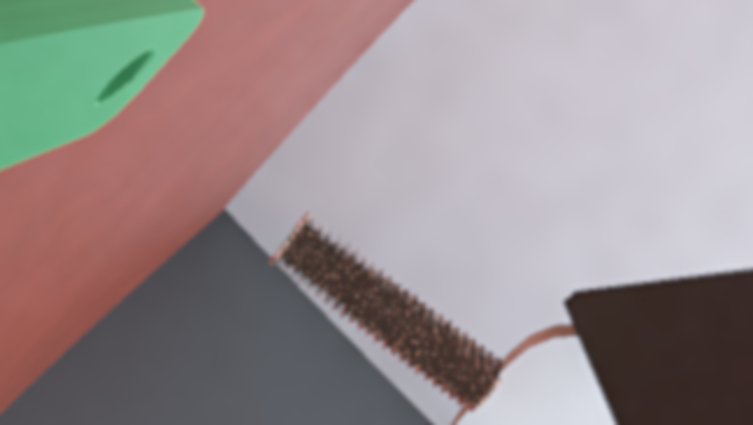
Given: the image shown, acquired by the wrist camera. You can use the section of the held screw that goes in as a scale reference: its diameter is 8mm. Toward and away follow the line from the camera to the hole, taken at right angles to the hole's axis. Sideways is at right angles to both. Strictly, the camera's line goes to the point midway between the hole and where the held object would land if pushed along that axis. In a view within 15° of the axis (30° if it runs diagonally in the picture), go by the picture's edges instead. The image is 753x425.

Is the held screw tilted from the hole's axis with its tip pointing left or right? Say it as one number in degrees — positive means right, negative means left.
-9
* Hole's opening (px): (124, 78)
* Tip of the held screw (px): (288, 236)
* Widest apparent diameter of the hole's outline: 74 px
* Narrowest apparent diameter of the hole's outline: 16 px
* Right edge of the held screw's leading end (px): (307, 211)
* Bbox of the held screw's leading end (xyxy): [268, 211, 307, 262]
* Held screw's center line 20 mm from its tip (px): (420, 337)
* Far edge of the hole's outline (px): (130, 83)
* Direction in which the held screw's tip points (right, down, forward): [-0.76, -0.60, -0.25]
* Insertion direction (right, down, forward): [-0.66, -0.71, -0.23]
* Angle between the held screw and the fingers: 92°
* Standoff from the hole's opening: 27.7 mm
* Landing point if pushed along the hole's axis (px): (133, 69)
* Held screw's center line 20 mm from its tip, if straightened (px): (403, 356)
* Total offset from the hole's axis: 1.5 mm
